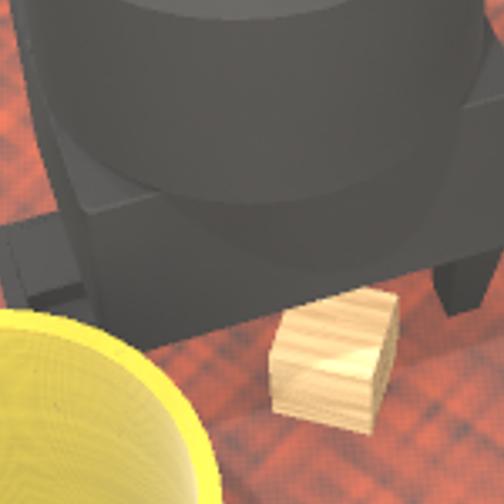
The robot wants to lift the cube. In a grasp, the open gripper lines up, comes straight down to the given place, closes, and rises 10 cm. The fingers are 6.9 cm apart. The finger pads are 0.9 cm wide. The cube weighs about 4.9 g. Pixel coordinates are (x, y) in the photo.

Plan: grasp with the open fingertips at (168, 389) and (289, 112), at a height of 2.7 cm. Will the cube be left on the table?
Yes.
